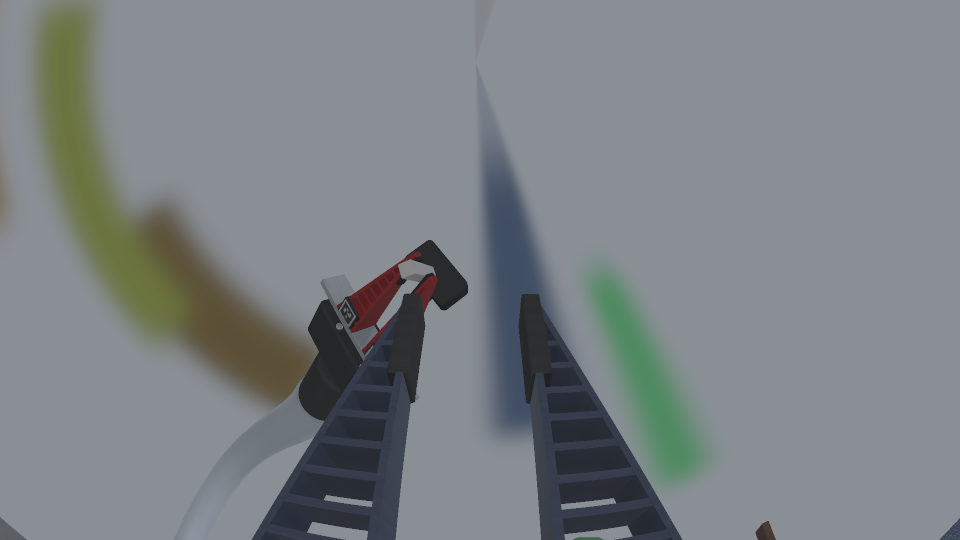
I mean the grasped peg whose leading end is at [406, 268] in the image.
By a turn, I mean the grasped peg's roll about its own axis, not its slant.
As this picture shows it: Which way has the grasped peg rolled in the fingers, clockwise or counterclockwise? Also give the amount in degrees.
clockwise, 17°
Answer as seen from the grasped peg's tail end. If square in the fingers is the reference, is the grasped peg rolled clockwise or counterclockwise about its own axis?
counterclockwise
